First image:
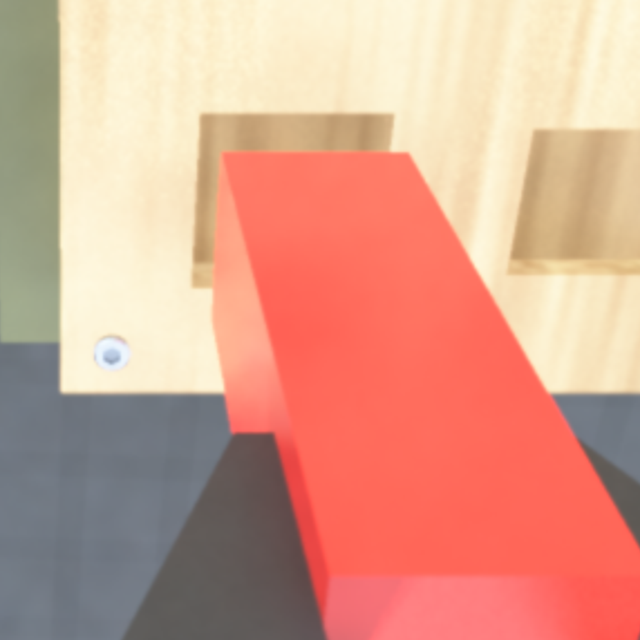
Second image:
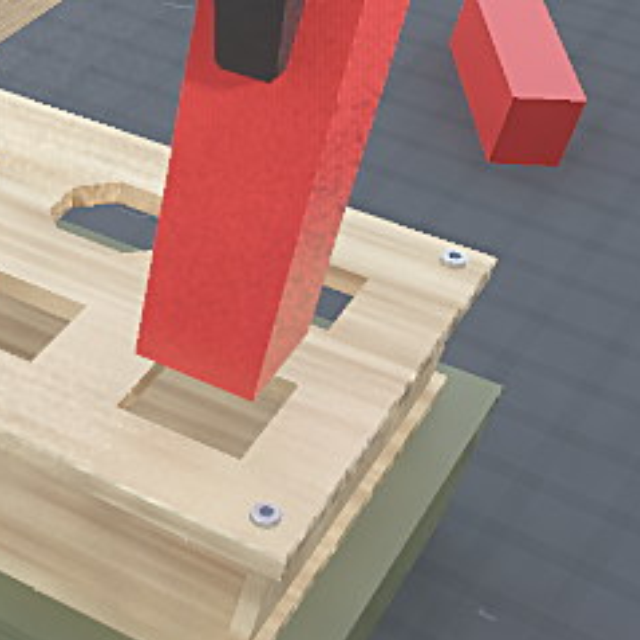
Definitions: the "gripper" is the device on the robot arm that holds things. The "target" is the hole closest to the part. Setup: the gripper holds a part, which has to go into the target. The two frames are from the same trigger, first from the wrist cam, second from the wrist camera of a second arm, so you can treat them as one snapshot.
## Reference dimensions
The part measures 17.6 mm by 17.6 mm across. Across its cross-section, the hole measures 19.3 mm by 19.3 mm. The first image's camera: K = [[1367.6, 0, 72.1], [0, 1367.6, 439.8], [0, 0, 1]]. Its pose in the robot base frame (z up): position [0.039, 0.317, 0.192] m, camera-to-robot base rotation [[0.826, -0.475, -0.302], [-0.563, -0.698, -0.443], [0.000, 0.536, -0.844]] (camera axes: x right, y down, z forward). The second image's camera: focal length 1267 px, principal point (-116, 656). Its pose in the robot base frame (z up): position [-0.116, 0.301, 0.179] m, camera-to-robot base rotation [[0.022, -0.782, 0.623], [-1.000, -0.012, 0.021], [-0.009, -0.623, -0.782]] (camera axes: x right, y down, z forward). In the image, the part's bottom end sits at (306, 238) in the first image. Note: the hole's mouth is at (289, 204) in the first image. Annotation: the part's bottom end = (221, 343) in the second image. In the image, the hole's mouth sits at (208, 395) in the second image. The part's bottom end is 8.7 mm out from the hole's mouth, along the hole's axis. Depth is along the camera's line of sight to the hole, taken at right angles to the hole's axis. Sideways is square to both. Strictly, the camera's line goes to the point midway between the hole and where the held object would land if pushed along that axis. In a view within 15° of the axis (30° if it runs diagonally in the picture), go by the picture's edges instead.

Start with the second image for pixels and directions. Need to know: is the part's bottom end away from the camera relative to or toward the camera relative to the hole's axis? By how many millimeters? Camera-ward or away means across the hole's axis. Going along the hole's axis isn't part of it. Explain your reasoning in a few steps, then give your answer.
The second image: leading end at (221, 343), hole at (208, 395)
The first image: leading end at (306, 238), hole at (289, 204)
Let g be the gap along the axis, d the offset away from the second image's camera, and s the offset to the right in the second image
s ≈ 0.1 mm
In the second image it looks 7.1 mm out along the axis: 0.78 g + 0.62 d = 7.1
In the first image it looks 0.5 mm across the axis (right is positive): 1.0 d - 0.07 s = 0.5
Solving: g = 8.7 mm, d = 0.5 mm
=> away, 0.5 mm
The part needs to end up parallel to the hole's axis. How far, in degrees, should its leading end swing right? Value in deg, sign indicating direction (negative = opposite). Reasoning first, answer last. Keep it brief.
Leading end at (221, 343)
30 mm back along its center line: (271, 137)
If it were straight, that would be at (271, 137)
The difference has a component of 0.0 px right
At about 8.58 px/mm, that's 0.0 / 8.58 = 0.0 mm
Its rear end leans asin(0.0 / 30) = 0° that way
=> 0
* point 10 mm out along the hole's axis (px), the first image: (303, 244)
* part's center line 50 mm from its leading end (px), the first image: (415, 548)
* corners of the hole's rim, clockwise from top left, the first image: (199, 112), (395, 112), (372, 289), (190, 289)
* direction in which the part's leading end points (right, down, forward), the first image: [0.00, -0.54, 0.84]
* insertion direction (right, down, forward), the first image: [0.00, -0.54, 0.84]
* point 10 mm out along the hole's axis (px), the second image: (222, 337)
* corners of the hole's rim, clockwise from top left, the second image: (178, 336), (299, 384), (240, 460), (115, 406)
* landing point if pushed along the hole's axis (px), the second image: (209, 393)
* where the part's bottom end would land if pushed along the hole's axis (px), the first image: (294, 203)
